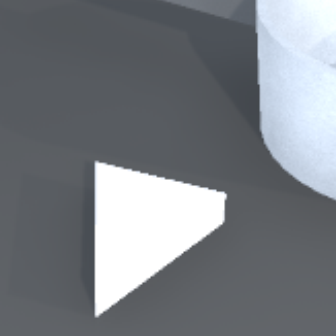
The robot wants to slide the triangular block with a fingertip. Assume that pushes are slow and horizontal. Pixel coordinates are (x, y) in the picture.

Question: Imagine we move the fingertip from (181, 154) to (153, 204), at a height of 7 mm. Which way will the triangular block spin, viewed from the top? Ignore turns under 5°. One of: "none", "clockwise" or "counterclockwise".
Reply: none

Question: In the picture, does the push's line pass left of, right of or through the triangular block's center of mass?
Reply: Through it

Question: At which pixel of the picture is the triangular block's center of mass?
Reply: (139, 225)

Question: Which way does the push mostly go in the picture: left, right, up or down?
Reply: down
